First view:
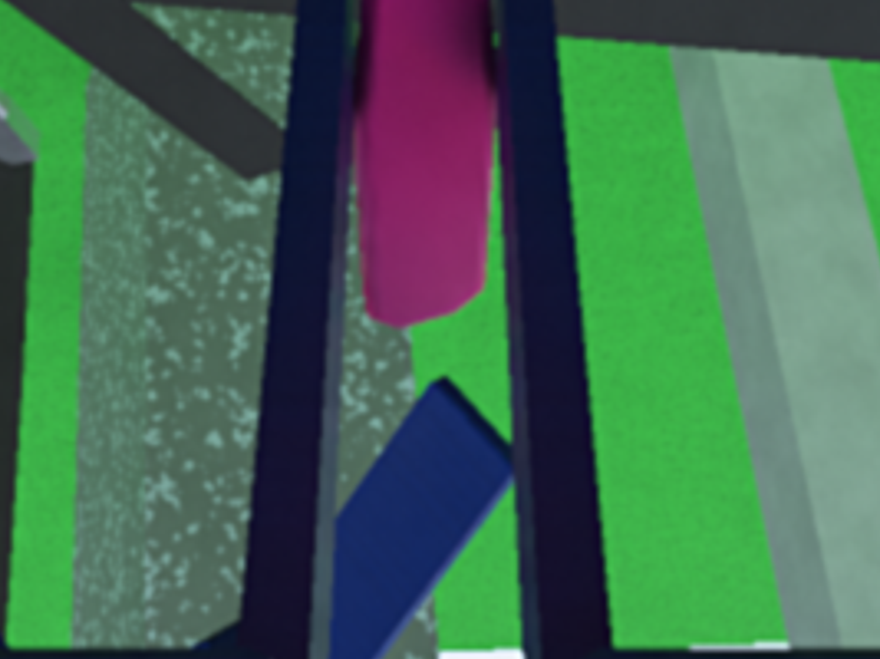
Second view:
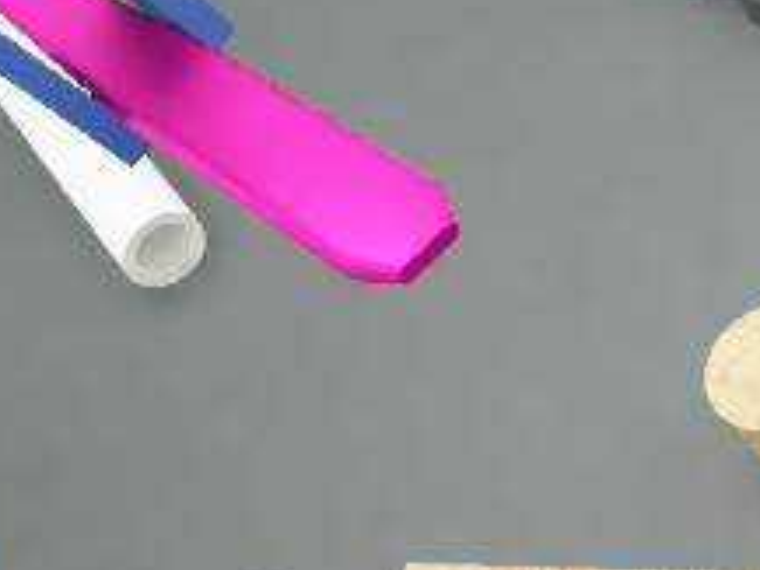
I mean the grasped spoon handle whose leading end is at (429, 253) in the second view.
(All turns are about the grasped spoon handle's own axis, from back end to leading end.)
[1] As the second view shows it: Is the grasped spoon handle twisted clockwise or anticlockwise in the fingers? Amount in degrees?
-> Clockwise, 17 deg
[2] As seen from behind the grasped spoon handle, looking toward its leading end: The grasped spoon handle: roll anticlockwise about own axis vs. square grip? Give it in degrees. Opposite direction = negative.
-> 17
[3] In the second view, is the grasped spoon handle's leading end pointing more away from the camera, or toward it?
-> Toward
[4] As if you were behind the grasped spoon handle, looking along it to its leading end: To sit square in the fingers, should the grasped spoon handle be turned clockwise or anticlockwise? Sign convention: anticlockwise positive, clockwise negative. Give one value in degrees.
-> -17
